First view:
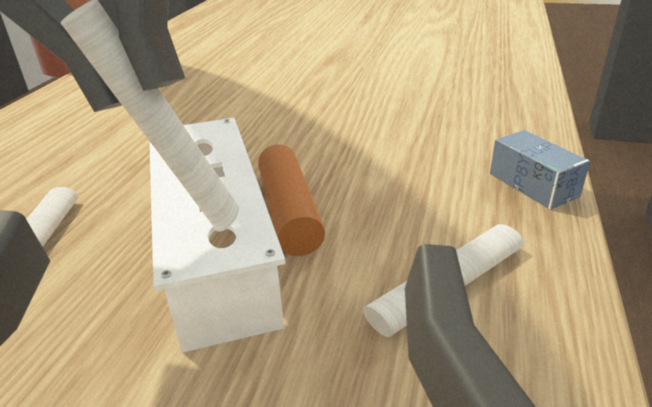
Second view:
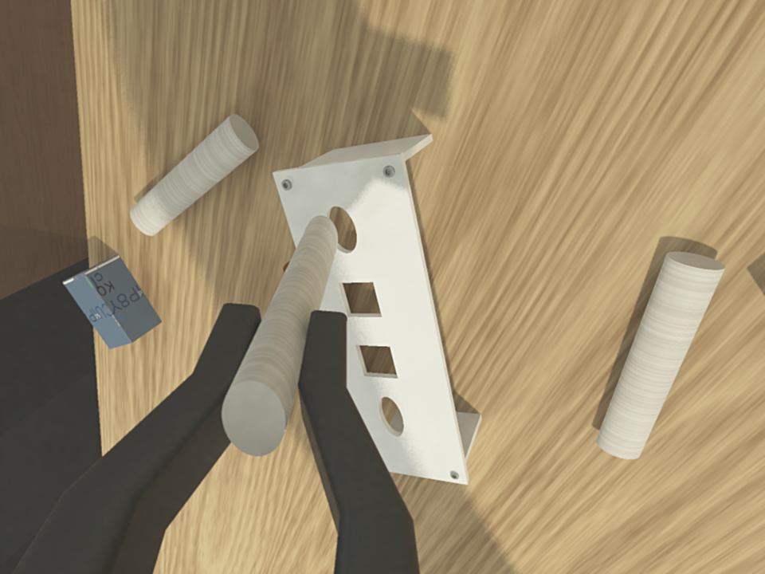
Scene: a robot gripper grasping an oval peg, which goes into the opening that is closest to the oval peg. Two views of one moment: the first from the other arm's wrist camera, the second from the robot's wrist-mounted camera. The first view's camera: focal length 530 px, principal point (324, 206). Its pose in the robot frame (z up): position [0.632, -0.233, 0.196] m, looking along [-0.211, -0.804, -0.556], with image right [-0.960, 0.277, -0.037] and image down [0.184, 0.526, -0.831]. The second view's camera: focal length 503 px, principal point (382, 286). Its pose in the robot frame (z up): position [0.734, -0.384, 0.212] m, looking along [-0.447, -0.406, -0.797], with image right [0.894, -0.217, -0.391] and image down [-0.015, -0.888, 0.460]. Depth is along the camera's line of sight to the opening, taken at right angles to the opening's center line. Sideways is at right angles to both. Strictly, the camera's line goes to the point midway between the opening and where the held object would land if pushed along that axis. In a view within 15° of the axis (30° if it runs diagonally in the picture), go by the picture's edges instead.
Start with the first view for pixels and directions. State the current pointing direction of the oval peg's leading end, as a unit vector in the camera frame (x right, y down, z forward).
[0.40, 0.72, 0.57]
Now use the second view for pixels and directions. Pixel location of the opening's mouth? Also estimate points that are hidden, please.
(341, 230)
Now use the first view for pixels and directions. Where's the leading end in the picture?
(226, 216)
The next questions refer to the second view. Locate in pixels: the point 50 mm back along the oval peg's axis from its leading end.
(298, 299)
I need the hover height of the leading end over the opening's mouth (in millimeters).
11 mm
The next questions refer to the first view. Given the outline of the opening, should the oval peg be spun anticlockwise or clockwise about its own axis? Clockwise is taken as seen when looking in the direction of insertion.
anticlockwise
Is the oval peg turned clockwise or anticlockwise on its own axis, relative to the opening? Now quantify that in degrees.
clockwise, 17.3°
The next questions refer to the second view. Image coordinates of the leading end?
(321, 240)
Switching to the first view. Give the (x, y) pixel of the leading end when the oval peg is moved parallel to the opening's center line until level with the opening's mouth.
(229, 234)
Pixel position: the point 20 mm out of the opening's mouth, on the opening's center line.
(215, 200)
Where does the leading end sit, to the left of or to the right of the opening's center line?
right
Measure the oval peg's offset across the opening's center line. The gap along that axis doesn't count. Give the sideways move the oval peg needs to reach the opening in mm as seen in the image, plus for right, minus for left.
-4 mm
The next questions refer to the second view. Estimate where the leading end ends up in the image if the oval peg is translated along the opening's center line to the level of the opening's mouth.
(333, 229)
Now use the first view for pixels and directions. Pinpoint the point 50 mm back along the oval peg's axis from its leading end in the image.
(165, 131)
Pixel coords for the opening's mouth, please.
(221, 235)
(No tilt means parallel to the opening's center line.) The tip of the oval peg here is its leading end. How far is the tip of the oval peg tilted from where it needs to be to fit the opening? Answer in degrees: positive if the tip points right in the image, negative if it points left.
+21.8°
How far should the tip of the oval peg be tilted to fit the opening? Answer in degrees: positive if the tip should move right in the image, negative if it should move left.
-21.8°
